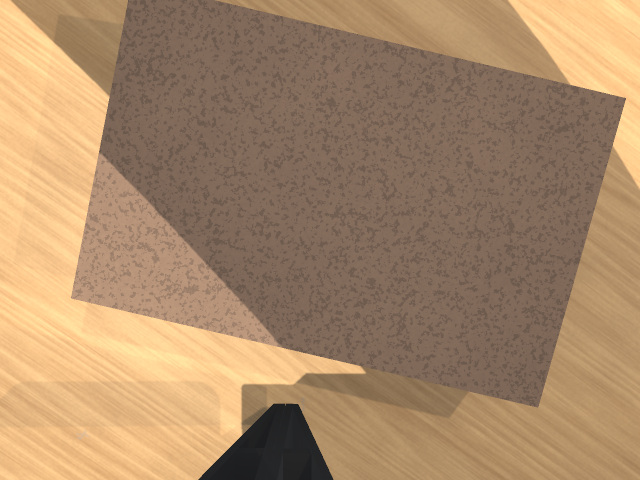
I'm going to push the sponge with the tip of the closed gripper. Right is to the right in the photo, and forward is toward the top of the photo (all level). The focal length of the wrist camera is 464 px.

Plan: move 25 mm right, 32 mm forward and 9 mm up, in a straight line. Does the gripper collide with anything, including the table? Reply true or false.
true
